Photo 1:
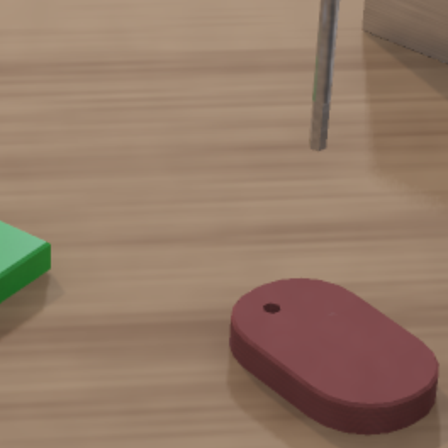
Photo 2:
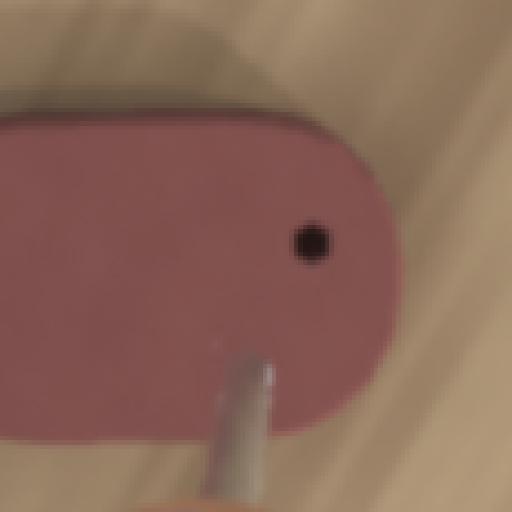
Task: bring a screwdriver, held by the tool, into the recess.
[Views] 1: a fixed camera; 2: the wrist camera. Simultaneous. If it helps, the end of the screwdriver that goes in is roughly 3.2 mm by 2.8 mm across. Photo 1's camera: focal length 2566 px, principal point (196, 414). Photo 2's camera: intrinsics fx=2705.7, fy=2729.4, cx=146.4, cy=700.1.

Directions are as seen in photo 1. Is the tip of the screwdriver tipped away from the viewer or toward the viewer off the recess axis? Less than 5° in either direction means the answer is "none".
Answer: none

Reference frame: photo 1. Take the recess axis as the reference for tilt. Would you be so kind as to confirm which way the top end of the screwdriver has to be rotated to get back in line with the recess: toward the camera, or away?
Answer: Away

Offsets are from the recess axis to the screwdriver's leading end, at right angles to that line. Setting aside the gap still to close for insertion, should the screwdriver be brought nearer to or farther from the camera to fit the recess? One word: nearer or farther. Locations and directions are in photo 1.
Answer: farther

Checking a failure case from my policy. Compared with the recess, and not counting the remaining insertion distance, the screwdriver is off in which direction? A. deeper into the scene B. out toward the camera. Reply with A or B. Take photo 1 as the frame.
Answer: B

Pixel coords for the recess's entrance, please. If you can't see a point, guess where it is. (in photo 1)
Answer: (271, 308)

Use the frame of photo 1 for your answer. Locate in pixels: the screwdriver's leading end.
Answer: (317, 146)

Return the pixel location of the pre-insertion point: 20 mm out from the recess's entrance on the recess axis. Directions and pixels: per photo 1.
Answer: (278, 215)

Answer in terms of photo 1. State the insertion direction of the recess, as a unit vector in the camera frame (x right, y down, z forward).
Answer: [-0.04, 0.80, 0.60]

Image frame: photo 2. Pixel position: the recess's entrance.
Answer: (312, 243)

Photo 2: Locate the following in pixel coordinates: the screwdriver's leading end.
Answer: (248, 370)

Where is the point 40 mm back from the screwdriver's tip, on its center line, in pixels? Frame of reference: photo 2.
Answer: (228, 497)

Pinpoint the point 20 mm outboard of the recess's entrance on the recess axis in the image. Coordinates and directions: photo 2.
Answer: (323, 289)

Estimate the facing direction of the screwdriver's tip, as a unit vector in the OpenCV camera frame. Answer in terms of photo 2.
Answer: [0.06, -0.29, 0.96]

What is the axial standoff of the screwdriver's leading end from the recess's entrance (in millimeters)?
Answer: 36 mm

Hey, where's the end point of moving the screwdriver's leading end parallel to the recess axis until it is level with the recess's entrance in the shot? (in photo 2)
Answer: (239, 276)

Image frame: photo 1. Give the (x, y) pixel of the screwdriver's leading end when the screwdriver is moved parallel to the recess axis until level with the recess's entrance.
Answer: (303, 318)

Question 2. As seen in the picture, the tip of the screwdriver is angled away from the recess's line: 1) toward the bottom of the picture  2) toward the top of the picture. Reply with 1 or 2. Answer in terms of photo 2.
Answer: 1

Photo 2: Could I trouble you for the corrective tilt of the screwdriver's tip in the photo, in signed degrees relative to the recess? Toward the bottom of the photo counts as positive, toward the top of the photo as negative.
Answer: -2°
